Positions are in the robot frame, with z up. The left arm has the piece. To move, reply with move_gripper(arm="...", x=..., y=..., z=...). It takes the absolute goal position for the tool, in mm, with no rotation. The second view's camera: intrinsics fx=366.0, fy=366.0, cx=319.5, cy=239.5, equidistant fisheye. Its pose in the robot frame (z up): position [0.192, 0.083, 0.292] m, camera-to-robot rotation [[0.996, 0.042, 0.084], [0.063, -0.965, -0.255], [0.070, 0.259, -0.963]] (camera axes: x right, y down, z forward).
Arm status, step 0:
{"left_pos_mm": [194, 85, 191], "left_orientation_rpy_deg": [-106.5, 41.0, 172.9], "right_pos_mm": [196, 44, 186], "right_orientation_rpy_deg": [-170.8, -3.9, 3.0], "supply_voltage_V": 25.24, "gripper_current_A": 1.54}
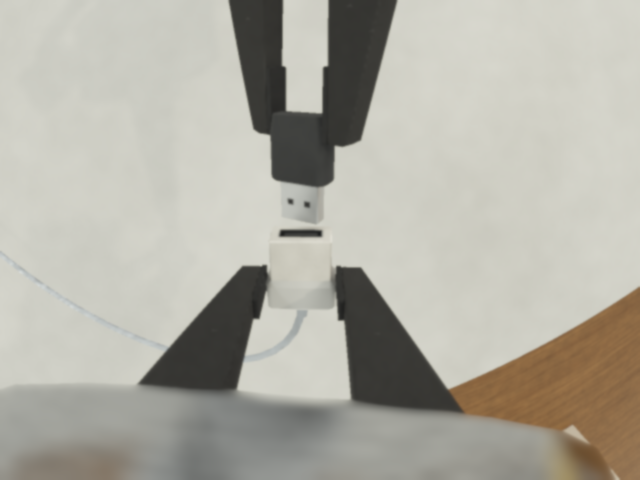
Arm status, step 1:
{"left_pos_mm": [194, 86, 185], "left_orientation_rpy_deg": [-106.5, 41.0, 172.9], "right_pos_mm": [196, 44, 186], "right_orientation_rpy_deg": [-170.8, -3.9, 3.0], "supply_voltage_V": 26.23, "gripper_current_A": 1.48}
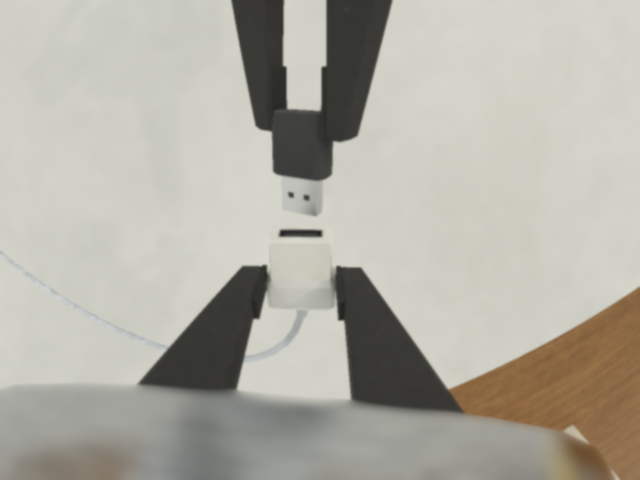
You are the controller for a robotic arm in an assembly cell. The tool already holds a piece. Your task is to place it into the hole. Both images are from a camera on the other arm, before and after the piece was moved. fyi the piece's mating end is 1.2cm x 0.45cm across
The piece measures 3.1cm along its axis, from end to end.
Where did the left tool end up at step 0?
[194, 85, 191]
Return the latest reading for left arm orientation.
[-106.5, 41.0, 172.9]
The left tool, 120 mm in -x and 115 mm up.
move_gripper(arm="left", x=74, y=86, z=300)
